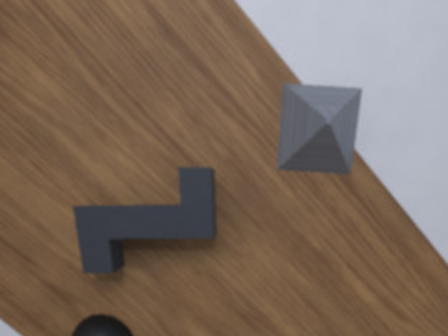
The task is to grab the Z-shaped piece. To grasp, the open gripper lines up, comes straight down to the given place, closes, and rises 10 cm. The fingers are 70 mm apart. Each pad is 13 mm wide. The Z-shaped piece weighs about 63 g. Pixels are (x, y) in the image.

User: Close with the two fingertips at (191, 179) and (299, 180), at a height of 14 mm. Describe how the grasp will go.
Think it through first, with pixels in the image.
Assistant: Way in: a finger hits the Z-shaped piece at (188, 189).
Answer: A finger hits the Z-shaped piece on the way in.
